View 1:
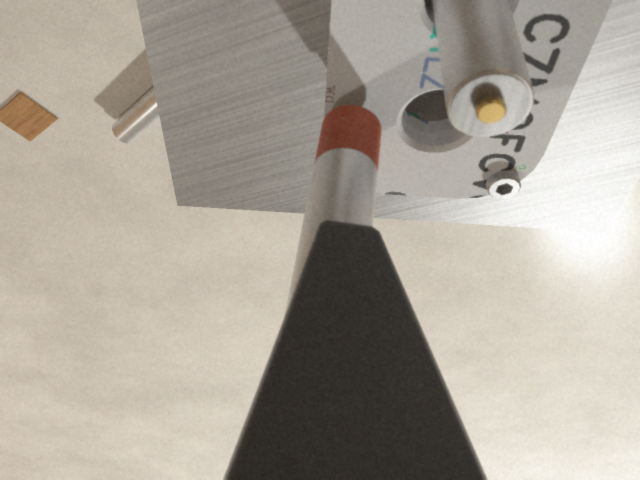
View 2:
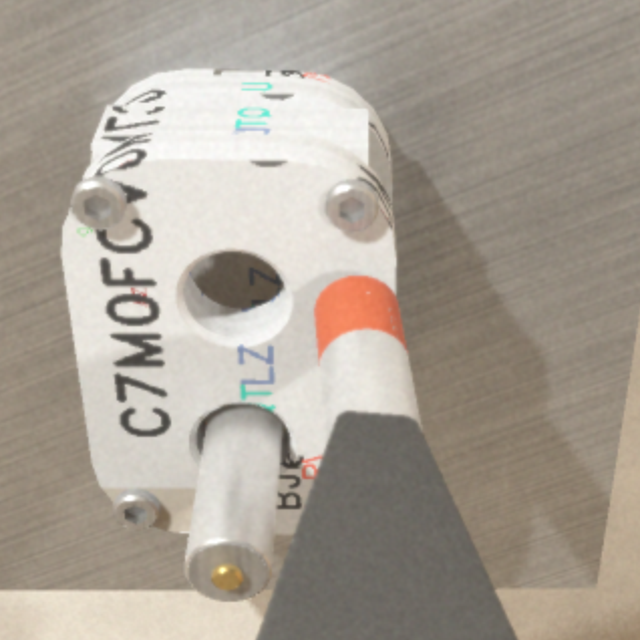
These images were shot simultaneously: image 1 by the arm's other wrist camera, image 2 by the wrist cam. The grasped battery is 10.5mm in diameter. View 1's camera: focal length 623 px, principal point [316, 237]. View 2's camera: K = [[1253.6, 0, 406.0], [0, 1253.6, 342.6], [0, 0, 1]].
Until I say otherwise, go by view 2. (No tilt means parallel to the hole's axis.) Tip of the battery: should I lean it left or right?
Right.

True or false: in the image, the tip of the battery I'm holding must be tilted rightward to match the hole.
True

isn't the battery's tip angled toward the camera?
yes

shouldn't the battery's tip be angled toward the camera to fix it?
no

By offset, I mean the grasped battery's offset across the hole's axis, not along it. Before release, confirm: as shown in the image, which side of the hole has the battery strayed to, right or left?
Right
